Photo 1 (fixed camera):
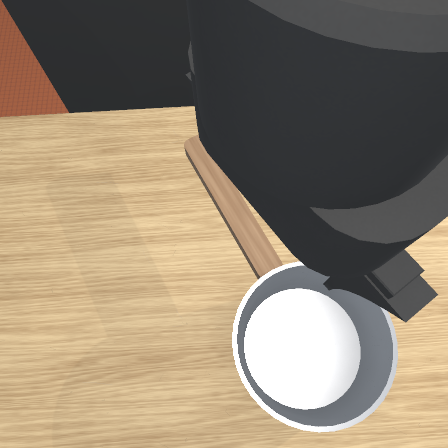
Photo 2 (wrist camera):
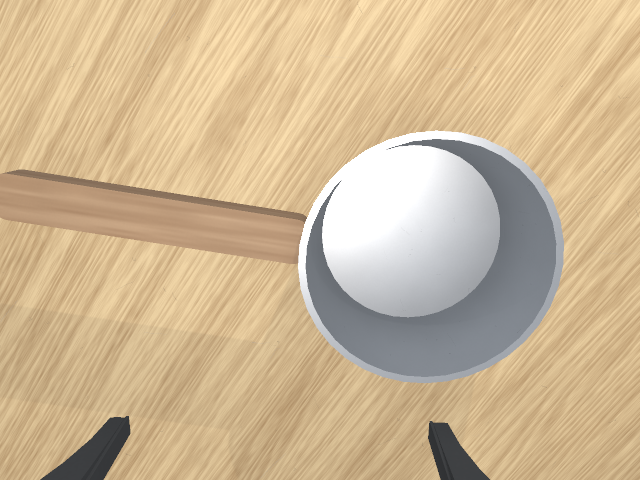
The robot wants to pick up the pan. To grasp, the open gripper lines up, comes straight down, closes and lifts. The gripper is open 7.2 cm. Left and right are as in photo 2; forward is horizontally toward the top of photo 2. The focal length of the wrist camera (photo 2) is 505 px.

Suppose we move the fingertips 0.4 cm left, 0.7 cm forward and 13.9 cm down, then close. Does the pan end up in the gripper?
No

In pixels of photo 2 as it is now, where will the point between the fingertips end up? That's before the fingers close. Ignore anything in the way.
[294, 242]

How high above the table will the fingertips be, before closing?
3.9 cm

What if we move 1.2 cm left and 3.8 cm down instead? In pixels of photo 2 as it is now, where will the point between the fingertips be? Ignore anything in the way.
[252, 353]
